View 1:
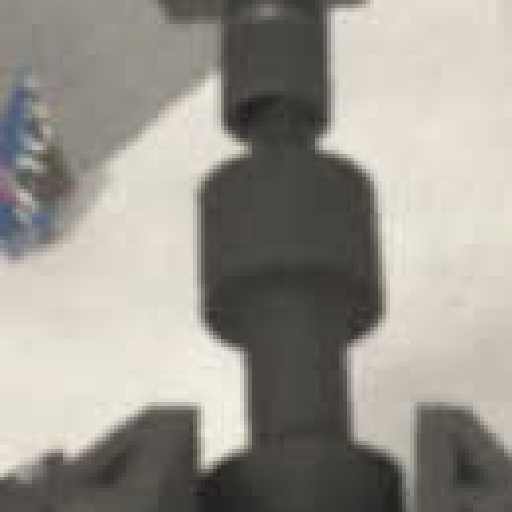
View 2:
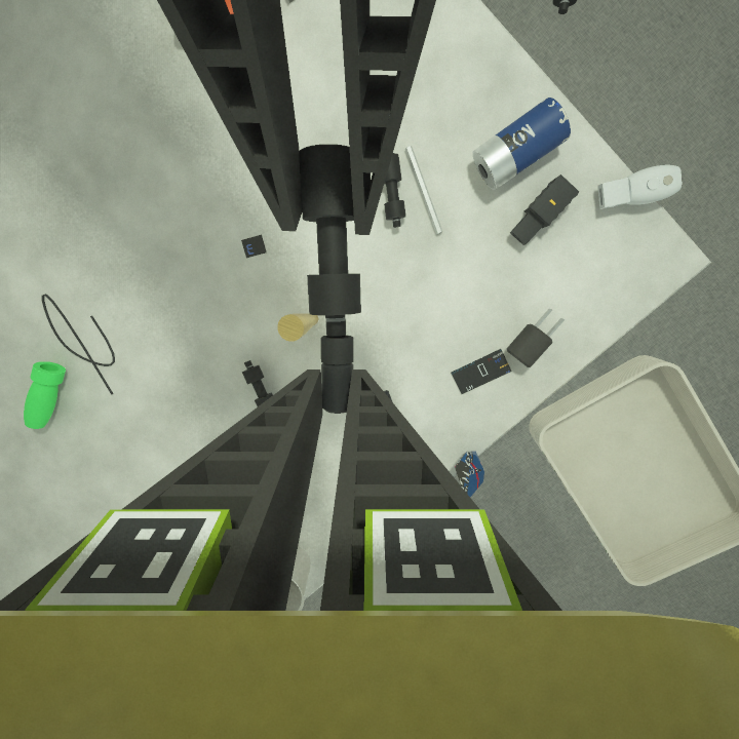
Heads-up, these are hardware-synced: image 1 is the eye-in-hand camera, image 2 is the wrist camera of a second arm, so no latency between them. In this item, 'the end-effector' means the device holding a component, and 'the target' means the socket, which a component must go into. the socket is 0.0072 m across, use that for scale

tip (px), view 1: x=284, y=136
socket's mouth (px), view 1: x=276, y=122
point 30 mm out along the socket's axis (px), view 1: x=279, y=417
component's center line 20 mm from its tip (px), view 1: x=293, y=323
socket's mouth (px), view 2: x=337, y=336
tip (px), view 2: x=336, y=335
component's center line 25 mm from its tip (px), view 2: x=332, y=253
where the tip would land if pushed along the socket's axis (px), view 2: x=336, y=335
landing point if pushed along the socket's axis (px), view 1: x=283, y=133
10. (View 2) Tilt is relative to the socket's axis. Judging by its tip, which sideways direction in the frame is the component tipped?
Right
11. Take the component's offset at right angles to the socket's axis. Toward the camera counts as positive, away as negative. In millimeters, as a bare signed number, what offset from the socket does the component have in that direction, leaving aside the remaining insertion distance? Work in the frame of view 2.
-1.8
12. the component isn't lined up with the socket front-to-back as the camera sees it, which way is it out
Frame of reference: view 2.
back, away from the camera
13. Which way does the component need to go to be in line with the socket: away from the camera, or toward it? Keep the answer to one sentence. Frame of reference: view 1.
It needs to go toward the camera.
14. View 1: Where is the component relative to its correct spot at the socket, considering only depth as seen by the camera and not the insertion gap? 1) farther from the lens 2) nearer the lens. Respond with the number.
1
